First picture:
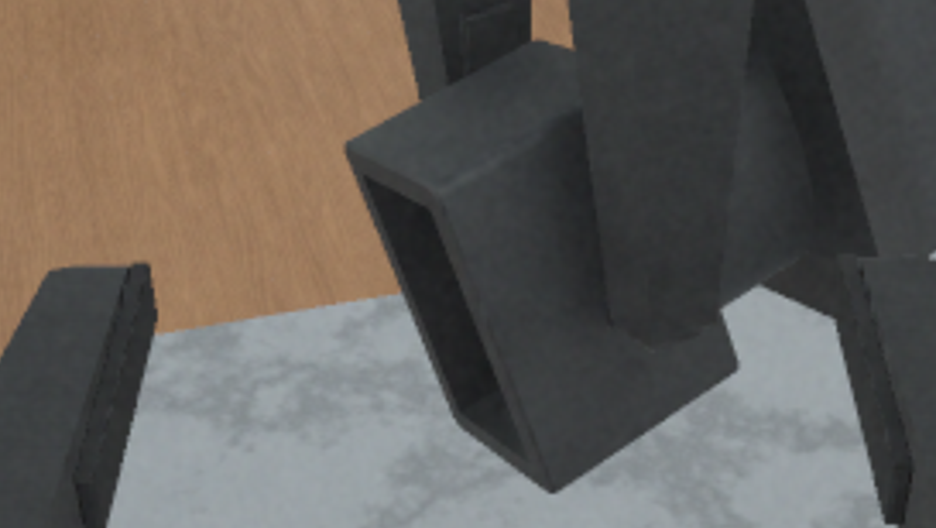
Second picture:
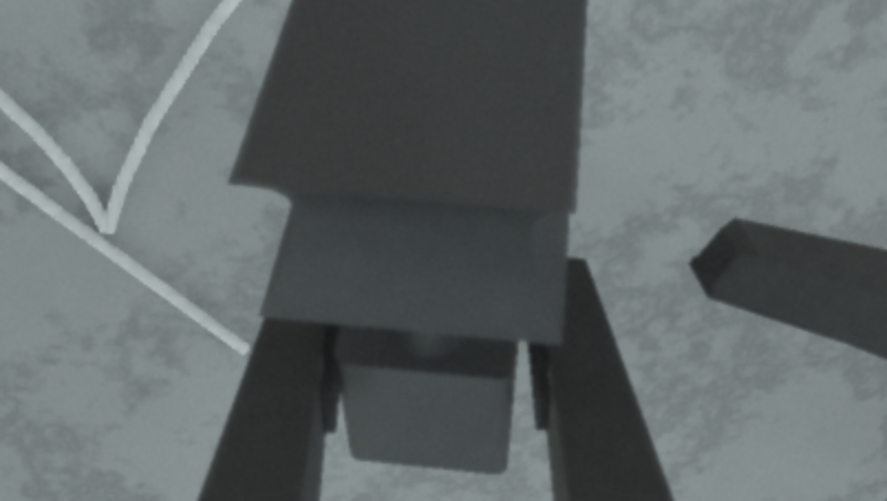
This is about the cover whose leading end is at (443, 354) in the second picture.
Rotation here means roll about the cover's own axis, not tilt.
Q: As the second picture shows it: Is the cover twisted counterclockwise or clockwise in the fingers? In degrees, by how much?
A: clockwise, 8 degrees
